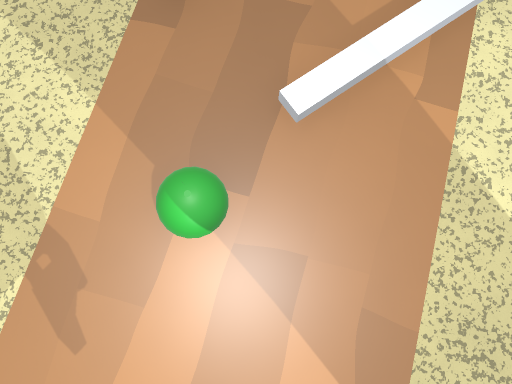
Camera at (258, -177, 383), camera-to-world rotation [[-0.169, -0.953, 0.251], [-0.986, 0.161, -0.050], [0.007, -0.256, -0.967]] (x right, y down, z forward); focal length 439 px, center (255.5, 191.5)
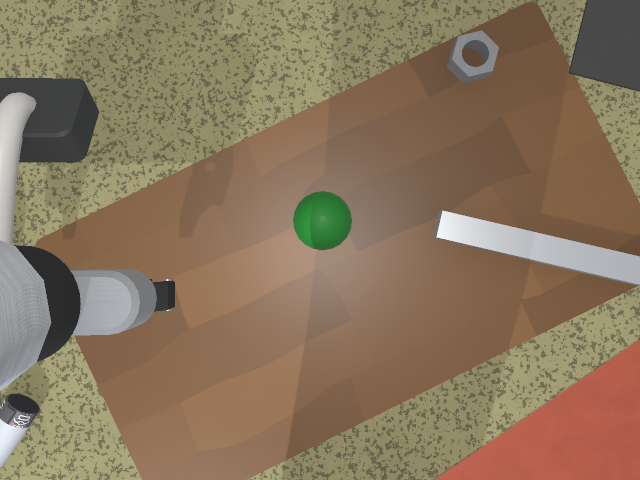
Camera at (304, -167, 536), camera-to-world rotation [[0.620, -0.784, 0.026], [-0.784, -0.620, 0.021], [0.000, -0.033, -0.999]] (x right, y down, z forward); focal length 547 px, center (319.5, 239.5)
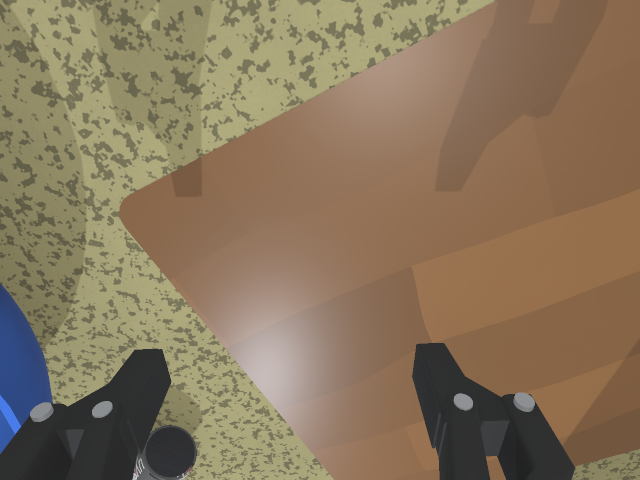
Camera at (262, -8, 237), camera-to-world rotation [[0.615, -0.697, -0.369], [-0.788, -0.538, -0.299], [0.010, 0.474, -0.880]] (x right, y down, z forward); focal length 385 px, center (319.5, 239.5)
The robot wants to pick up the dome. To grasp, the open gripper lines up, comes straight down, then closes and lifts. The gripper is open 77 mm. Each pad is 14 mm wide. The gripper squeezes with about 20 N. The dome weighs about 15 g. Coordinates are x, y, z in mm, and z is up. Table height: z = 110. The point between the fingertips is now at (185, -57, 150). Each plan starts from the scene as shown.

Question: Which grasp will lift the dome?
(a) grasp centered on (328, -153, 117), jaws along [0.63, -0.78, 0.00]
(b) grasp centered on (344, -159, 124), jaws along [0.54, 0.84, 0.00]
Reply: (a)

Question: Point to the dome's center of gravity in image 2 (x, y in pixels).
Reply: (322, 219)
